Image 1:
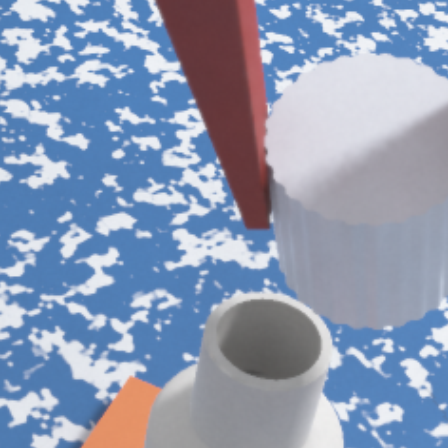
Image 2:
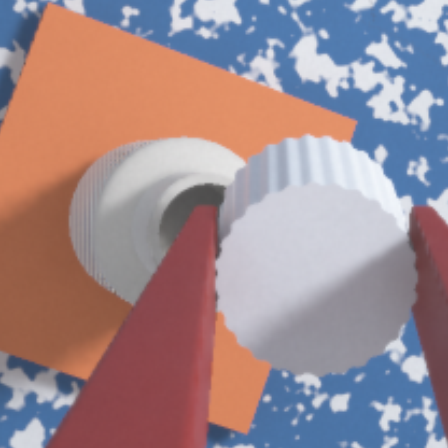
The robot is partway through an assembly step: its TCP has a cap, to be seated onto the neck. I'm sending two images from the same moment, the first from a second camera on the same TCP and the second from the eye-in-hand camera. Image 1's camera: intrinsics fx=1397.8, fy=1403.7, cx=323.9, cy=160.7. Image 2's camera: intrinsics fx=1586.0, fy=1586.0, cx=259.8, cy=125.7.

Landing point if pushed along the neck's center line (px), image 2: [279, 219]
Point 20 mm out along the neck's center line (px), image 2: [242, 241]
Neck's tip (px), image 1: [269, 338]

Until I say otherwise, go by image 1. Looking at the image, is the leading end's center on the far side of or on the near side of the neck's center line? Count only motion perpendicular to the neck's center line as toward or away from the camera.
Far side

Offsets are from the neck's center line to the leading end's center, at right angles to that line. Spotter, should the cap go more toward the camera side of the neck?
Yes
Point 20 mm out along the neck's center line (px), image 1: [299, 211]
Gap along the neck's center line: 15.2 mm
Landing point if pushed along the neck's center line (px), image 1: [345, 337]
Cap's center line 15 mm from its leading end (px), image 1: [370, 166]
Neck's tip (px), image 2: [208, 233]

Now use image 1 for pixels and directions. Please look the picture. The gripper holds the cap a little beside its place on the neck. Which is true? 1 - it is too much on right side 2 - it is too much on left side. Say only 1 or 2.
1
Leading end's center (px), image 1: [372, 245]

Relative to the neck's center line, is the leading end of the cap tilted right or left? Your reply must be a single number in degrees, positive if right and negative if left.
10

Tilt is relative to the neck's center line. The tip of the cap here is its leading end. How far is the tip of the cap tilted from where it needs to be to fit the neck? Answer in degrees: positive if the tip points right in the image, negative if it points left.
+10°

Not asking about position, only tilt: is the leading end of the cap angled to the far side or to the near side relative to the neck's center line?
Far side

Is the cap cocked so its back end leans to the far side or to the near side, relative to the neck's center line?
Near side
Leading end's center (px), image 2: [310, 223]
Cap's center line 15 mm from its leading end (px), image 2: [314, 264]
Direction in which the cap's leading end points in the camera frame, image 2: [0.00, -0.23, 0.97]

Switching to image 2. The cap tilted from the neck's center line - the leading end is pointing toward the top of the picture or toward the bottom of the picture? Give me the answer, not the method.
Up
